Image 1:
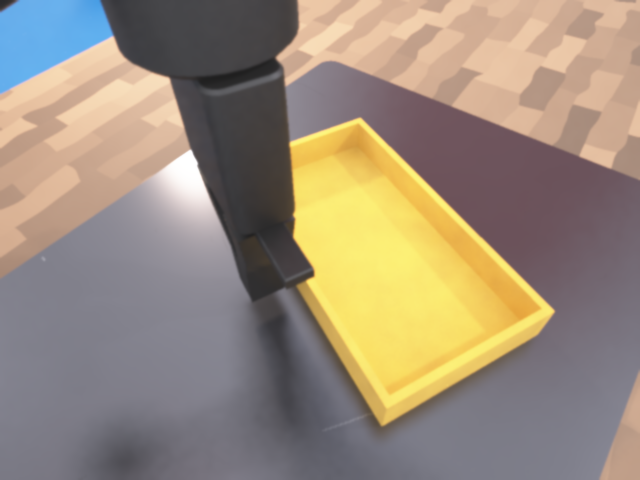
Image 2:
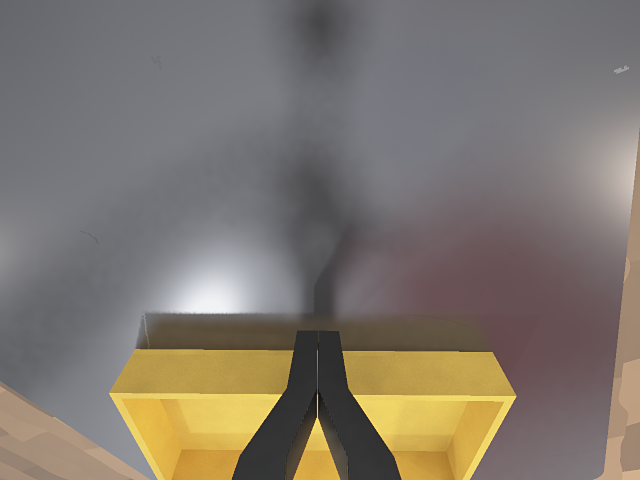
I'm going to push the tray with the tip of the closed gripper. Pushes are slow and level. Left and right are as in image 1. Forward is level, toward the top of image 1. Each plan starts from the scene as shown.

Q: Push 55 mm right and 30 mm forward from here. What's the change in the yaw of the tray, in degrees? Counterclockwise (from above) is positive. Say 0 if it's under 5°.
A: 0

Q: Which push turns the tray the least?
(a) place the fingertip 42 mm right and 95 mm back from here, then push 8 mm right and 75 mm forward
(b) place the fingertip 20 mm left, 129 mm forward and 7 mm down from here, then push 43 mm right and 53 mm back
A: (b)

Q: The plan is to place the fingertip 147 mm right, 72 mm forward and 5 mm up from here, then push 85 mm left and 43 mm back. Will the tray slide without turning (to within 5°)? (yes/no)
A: yes
